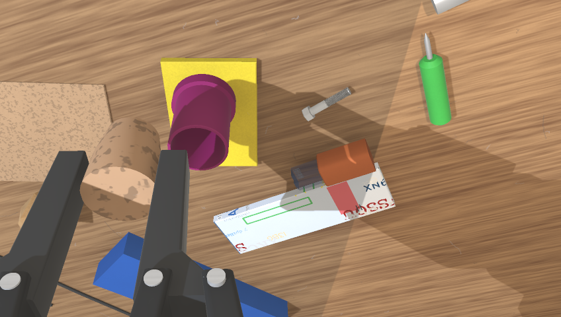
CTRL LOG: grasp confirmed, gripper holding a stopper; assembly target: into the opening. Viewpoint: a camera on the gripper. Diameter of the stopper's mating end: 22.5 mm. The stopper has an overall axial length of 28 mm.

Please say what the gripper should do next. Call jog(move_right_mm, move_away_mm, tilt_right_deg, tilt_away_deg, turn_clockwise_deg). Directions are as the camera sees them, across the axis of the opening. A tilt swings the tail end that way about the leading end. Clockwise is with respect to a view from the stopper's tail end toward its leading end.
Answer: jog(24.4, 19.4, -2, 1, 0)
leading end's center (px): [133, 137]
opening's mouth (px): [198, 149]
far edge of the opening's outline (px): [193, 168]
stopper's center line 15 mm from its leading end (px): [126, 167]
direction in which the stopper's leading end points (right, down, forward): [-0.07, -0.67, 0.74]
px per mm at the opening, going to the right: 2.4
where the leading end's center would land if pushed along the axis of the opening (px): [144, 99]
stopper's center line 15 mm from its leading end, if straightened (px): [124, 167]
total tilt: 2.4 degrees
